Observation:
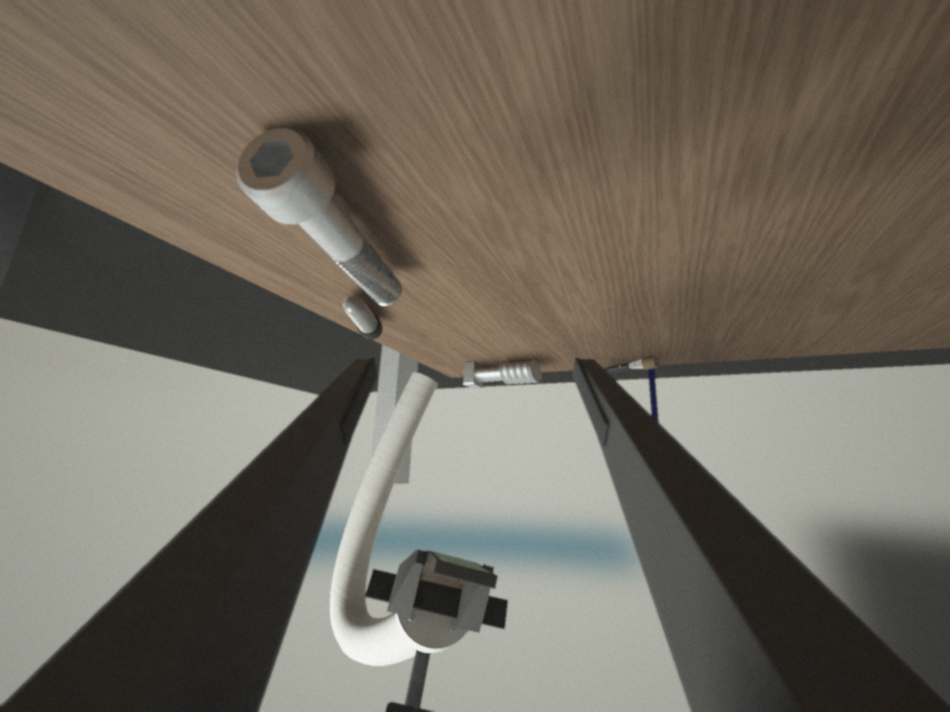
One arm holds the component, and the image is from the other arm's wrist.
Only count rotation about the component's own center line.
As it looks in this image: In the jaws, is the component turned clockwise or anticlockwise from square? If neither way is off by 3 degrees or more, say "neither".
neither
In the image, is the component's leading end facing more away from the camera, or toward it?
Toward
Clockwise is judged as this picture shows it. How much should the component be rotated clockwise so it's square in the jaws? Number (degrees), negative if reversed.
-2
